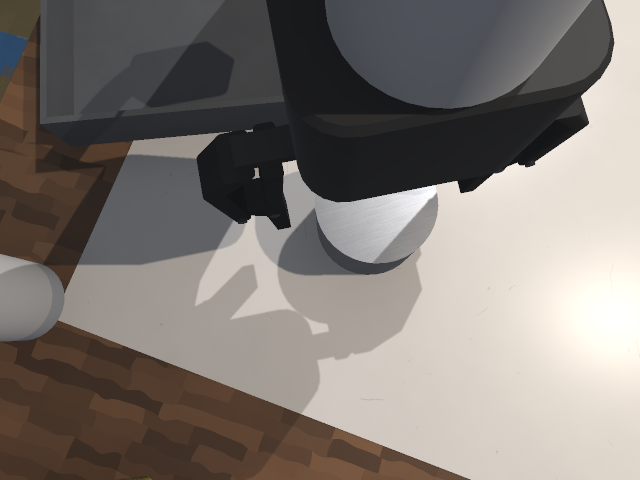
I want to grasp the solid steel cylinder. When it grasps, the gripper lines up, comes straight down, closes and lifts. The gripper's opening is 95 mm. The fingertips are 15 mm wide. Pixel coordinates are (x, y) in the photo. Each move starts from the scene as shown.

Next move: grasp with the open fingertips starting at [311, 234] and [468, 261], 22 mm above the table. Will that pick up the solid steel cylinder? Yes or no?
No

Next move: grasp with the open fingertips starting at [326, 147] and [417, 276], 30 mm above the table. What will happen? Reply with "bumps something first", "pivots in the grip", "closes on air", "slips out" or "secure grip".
secure grip

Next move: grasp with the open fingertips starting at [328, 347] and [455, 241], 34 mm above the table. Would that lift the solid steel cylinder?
No.

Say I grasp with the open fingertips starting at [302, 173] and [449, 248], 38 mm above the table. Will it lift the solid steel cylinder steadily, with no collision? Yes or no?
Yes

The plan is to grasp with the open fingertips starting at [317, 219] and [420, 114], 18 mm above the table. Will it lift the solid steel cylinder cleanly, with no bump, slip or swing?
No.

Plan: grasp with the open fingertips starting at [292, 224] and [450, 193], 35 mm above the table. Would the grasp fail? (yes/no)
no
